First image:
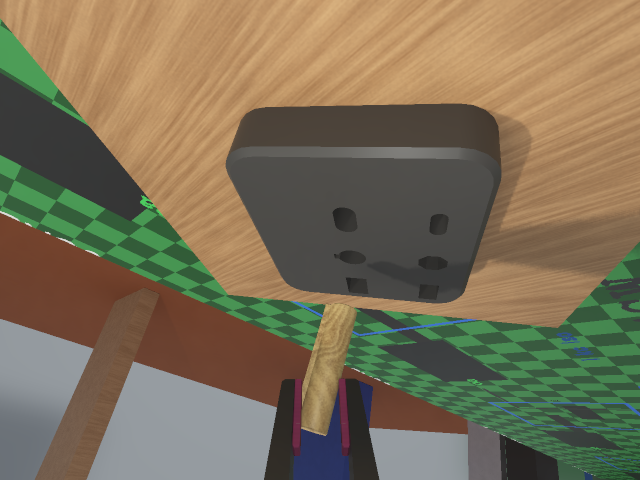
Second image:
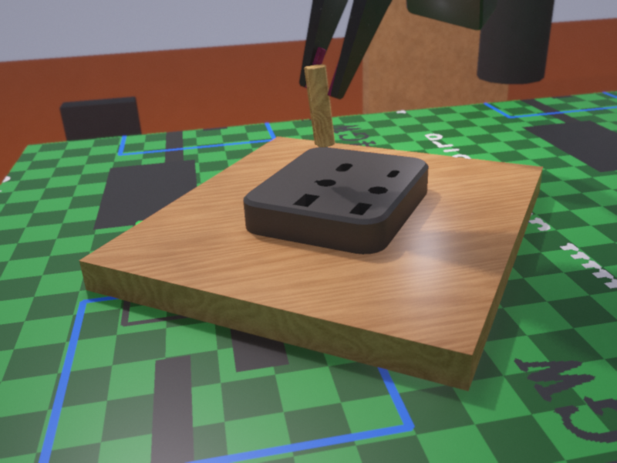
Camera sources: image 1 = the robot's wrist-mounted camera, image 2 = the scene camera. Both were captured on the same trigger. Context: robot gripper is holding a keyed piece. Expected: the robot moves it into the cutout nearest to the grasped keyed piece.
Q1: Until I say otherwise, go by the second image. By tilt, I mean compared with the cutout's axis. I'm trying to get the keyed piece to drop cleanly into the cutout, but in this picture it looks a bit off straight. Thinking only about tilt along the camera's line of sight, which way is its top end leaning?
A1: Away from the camera
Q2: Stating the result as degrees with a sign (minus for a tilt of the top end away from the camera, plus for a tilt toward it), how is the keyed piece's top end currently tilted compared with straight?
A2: -3°
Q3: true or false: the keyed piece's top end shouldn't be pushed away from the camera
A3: true
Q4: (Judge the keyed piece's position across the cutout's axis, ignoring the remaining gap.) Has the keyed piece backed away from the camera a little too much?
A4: Yes
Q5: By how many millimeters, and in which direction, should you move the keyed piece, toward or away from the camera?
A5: 0.9 mm toward the camera
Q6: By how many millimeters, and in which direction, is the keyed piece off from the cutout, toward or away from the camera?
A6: 0.9 mm away from the camera
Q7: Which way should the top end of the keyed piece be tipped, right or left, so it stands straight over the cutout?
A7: It should be tipped right.
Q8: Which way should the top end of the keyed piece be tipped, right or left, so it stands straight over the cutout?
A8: It should be tipped right.
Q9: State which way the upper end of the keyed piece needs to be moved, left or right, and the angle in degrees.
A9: Right, 6 degrees
